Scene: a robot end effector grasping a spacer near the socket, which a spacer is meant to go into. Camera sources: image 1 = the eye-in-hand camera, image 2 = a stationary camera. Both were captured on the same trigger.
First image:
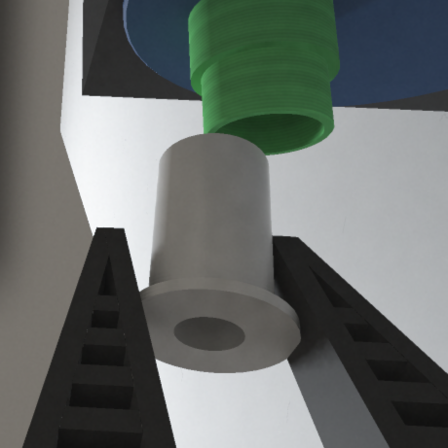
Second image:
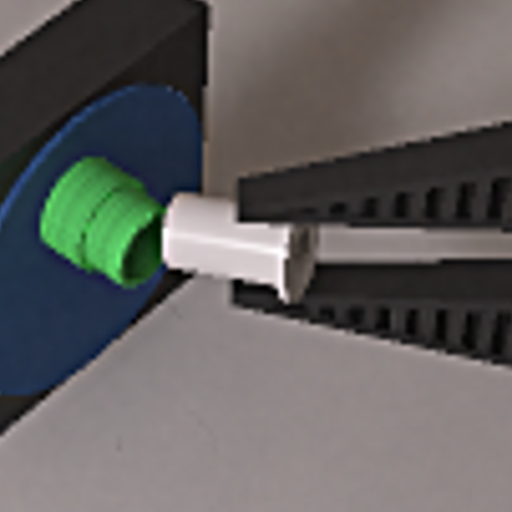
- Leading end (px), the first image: [212, 169]
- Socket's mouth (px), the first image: [267, 134]
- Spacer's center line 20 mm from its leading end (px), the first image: [210, 260]
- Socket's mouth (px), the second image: [148, 249]
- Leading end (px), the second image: [176, 230]
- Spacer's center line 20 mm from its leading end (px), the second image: [250, 242]
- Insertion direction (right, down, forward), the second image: [-0.73, -0.56, 0.40]
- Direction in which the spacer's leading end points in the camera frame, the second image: [-0.90, -0.22, 0.37]
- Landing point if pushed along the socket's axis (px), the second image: [152, 214]
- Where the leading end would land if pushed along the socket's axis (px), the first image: [210, 128]
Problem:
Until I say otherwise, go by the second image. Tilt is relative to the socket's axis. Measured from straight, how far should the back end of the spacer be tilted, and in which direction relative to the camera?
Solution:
5°, toward the camera
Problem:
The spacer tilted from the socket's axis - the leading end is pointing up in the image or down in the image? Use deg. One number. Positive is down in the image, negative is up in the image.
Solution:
21
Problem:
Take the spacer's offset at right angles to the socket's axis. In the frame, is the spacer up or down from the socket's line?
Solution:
It's up from the line in the frame.
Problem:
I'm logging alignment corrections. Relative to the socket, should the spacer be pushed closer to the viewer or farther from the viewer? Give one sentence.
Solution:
It should be pushed farther from the viewer.
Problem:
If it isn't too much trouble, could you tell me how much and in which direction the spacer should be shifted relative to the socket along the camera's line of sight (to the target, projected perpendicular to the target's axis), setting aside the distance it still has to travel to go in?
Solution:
8 mm away from the camera
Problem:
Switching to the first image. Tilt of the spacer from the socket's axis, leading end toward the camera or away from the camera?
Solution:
Away
